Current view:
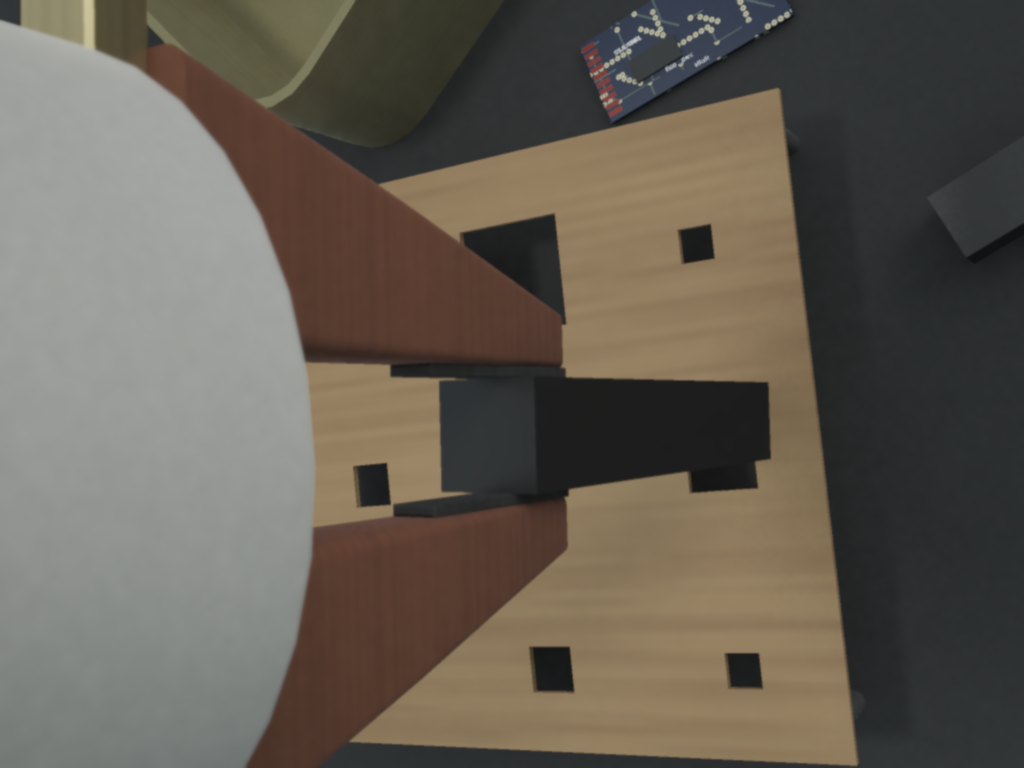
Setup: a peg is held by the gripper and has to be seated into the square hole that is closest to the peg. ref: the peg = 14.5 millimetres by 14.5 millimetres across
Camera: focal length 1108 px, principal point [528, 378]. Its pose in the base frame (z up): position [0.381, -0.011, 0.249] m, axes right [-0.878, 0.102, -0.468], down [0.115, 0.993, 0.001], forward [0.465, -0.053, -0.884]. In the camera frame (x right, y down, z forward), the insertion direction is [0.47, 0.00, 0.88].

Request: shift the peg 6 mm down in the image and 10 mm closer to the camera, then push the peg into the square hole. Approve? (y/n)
No. That move goes the wrong way. Tilt the peg's back end 4° closer to the camera, pivoting on its tip. Turn it 5° counterclockwise, as seen from its back end. Move the peg 6 mm down in the image and 10 mm farther from the camera. Then push it straight in.
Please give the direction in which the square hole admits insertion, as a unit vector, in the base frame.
[0.00, 0.00, -1.00]
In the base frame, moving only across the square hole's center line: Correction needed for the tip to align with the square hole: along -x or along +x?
+x
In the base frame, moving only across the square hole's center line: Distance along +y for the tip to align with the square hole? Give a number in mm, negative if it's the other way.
7
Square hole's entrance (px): [719, 455]
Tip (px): [733, 421]
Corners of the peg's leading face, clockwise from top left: [696, 384], [768, 382], [771, 459], [699, 459]
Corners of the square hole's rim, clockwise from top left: [682, 423], [750, 416], [758, 488], [689, 493]
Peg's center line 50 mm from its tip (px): [612, 428]
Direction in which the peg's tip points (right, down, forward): [0.53, 0.01, 0.85]
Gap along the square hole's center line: 17 mm
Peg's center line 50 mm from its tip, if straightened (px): [632, 432]
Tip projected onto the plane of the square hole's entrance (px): [758, 418]
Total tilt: 4°
